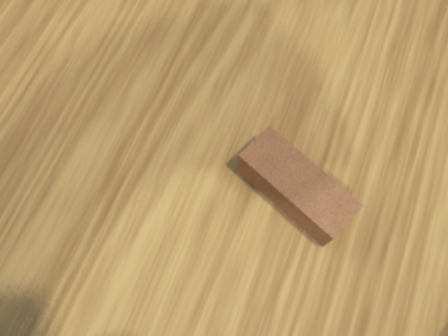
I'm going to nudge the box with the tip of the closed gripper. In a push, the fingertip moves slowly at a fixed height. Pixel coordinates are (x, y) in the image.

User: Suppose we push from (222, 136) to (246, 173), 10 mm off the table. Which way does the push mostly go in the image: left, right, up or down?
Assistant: down

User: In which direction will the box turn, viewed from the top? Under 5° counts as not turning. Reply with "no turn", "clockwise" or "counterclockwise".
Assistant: counterclockwise
